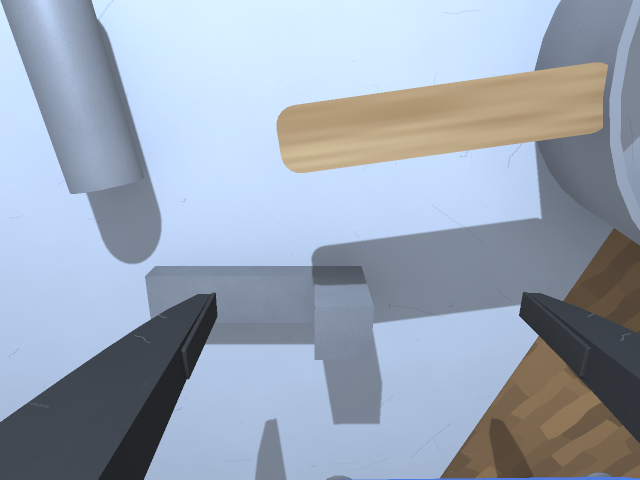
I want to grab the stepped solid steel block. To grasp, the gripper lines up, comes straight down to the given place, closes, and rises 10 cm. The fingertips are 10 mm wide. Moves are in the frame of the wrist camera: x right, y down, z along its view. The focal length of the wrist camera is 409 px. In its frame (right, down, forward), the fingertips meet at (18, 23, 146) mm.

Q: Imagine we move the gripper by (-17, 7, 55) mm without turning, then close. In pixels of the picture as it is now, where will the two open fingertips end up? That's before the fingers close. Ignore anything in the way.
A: (210, 301) and (431, 300)

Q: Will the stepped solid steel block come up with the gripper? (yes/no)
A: yes
